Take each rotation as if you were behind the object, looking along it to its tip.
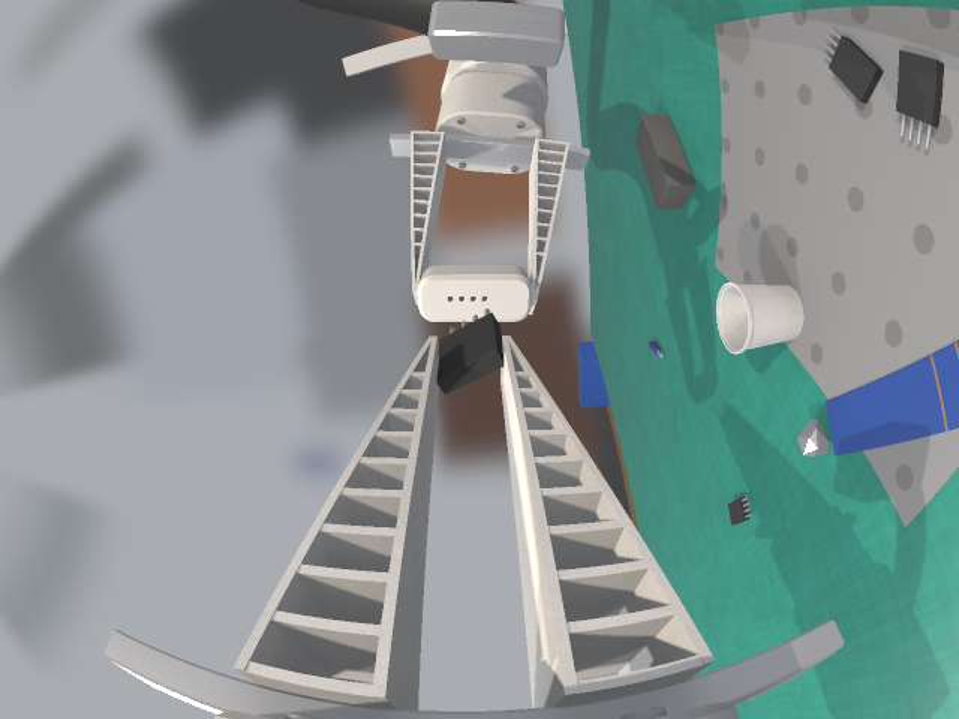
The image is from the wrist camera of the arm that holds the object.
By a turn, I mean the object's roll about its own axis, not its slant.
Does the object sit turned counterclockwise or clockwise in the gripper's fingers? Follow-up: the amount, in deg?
Counterclockwise, 30°

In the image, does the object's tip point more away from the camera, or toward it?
Away
